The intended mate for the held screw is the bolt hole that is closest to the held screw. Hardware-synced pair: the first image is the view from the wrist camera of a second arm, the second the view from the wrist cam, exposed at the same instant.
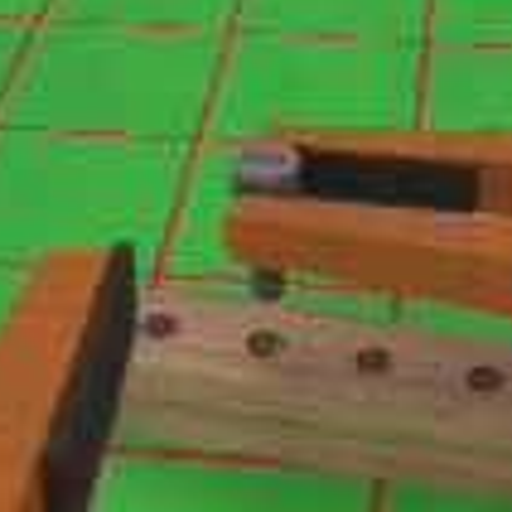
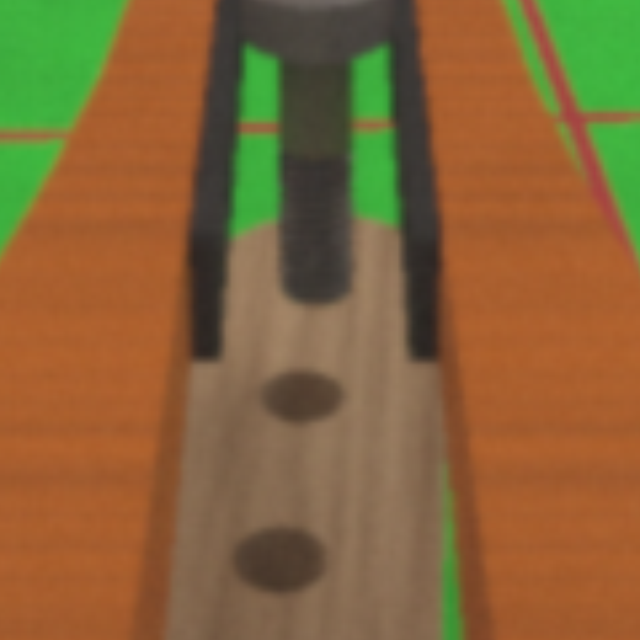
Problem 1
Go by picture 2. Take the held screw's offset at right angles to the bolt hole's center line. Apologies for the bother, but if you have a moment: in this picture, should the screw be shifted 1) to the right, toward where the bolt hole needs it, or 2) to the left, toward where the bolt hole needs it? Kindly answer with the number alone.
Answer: 2
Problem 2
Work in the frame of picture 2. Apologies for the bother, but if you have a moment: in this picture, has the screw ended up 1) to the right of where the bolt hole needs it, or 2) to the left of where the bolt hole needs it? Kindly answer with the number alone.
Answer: 1
